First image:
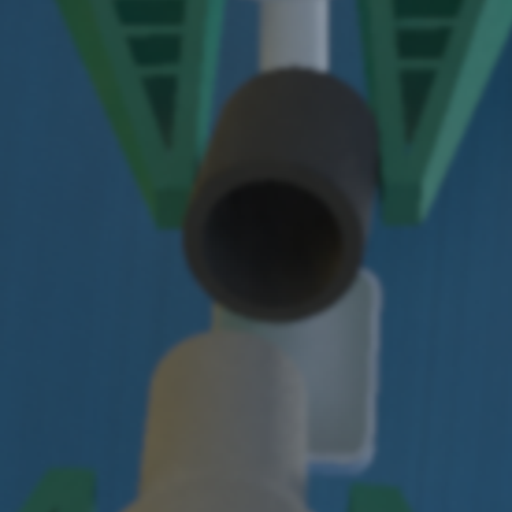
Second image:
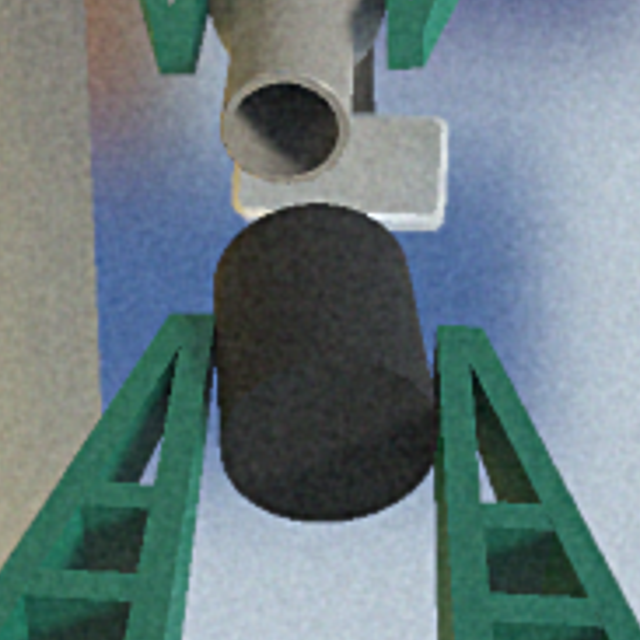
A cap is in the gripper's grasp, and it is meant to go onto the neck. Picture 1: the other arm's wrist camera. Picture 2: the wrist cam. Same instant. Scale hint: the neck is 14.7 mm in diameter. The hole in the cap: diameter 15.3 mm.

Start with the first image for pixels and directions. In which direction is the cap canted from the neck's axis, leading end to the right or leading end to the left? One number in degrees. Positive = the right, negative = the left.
-6

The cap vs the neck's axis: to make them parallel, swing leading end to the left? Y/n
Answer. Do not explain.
no

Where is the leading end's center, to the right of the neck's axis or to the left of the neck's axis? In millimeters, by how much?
right, 4 mm

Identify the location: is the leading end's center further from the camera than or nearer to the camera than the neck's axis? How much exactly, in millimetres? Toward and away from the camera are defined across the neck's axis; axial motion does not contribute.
nearer, 1 mm
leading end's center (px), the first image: [272, 245]
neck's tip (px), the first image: [228, 395]
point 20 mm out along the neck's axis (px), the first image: [233, 285]
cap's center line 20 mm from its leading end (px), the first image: [293, 161]
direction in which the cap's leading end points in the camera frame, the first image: [-0.15, 0.64, -0.75]
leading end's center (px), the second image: [311, 284]
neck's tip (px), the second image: [285, 130]
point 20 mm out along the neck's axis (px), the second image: [275, 236]
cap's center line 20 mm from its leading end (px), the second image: [327, 417]
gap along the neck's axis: 26 mm
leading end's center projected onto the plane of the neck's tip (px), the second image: [319, 141]
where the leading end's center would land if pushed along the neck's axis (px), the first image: [269, 383]
